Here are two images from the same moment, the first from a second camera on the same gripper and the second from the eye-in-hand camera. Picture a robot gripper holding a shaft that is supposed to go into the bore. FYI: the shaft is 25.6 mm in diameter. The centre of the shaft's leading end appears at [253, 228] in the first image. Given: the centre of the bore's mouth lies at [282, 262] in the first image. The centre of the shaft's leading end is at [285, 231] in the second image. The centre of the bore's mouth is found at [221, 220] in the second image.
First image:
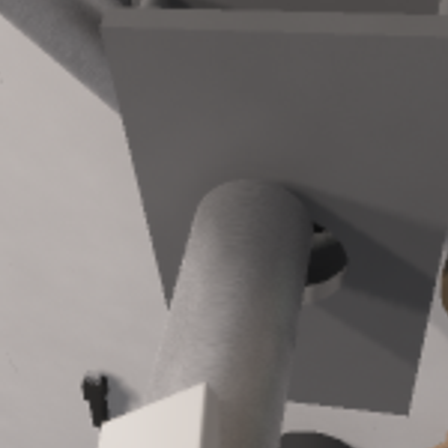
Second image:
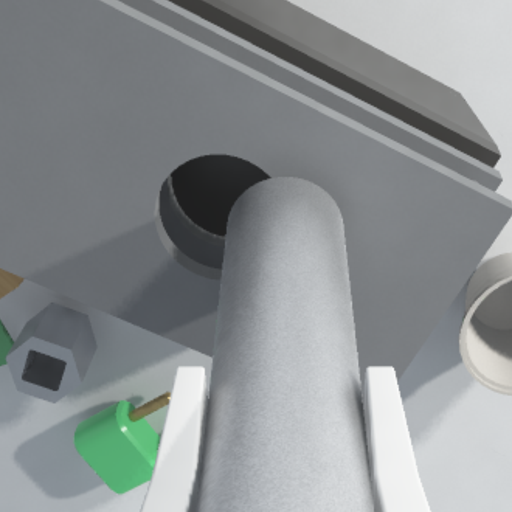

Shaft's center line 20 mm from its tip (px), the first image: [238, 297]
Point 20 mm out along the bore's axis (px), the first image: [267, 331]
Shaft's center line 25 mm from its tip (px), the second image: [285, 293]
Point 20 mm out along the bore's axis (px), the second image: [210, 261]
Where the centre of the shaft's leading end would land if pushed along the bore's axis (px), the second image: [286, 225]
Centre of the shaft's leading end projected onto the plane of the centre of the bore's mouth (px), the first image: [256, 217]
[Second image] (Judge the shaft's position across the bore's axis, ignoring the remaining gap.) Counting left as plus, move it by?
14.3 mm
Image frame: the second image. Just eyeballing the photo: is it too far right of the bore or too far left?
It's too far right.
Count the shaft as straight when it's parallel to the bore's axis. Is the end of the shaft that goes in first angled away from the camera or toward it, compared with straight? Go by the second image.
toward
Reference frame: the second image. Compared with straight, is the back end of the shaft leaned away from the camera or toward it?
Away from the camera
